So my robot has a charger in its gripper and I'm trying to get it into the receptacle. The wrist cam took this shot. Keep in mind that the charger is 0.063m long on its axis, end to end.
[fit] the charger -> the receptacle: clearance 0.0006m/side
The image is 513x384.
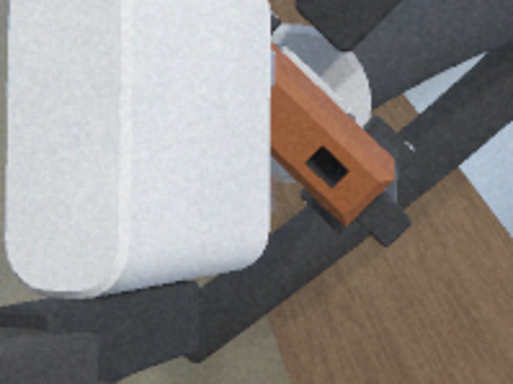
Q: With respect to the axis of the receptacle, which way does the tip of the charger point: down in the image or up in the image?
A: down
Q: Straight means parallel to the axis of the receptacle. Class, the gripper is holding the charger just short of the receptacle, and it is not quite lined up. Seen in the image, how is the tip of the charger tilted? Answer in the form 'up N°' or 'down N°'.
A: down 13.3°
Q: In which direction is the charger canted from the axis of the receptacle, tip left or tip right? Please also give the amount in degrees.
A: right, 13.5°
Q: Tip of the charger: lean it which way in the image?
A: Left
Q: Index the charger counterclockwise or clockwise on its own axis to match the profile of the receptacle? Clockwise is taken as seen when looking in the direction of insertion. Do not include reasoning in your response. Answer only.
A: counterclockwise
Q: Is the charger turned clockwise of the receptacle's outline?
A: Yes.
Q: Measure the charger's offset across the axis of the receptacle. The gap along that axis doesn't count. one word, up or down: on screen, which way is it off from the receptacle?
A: up
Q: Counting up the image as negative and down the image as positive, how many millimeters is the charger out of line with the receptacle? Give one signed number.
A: -1.8 mm
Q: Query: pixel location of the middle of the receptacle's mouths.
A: (286, 127)
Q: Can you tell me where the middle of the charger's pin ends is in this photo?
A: (265, 132)
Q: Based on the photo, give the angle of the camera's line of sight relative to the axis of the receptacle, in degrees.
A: 11.7°
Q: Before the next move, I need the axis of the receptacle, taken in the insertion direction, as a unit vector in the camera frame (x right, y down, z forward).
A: [0.15, -0.20, 0.97]
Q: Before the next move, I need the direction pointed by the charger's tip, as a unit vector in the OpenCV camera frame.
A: [0.37, 0.04, 0.93]
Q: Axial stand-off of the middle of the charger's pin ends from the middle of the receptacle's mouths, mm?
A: Can't tell exactly from nearly end-on: roughly 9 to 27 mm. A look from the side would settle it.
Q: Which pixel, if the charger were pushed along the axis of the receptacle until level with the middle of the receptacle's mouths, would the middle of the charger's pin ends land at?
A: (275, 118)
